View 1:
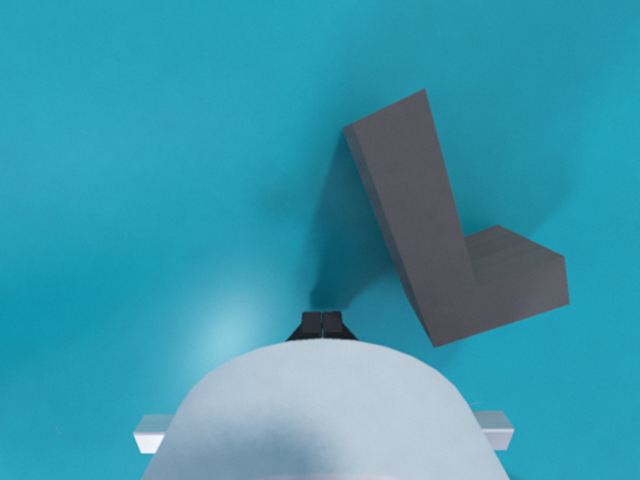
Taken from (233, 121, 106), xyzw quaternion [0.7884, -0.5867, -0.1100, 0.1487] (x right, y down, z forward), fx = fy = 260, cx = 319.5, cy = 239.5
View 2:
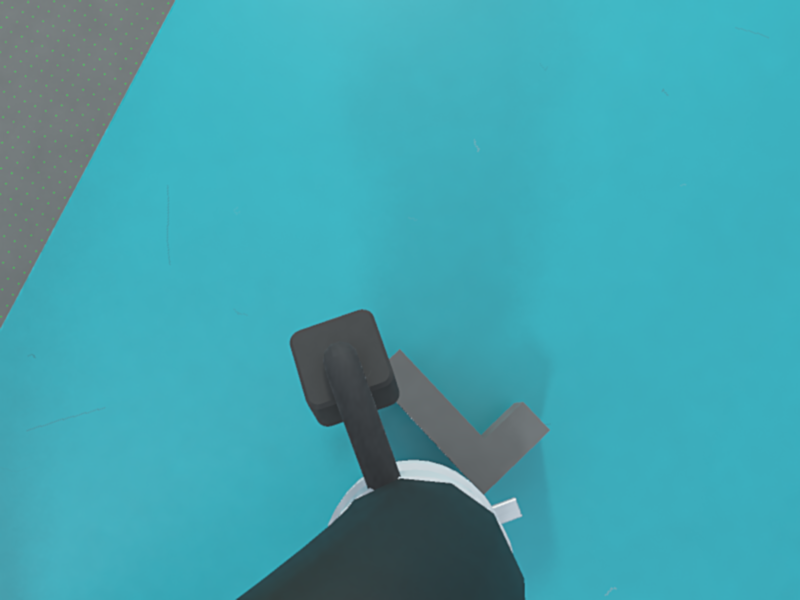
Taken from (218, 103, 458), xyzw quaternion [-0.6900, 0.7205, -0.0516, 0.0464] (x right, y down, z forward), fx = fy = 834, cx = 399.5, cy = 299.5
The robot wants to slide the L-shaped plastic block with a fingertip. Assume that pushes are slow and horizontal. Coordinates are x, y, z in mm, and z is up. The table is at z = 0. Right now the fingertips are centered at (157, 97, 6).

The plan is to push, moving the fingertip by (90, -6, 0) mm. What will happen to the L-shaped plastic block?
It slides, and turns clockwise by about 35° (seen from above).
